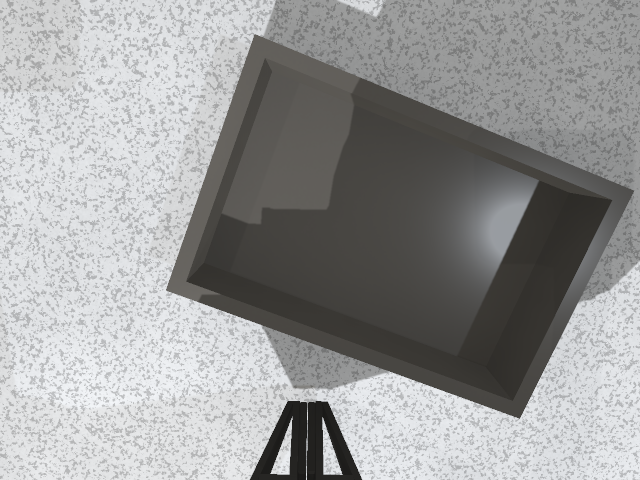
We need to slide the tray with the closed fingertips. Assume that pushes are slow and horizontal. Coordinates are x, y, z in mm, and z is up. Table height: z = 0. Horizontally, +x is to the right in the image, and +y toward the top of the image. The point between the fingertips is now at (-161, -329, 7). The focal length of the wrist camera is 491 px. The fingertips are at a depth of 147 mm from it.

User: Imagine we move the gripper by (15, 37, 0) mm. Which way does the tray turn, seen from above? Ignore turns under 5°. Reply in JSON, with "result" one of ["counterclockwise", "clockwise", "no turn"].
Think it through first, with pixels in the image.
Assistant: The push goes from (307, 406) to (360, 287).
In the image, it goes mostly up.
The center of mass is at (388, 230).
The push's line passes through the center of mass.
Pushing up, through the center of mass, slides it with almost no turn.
Answer: {"result": "no turn"}
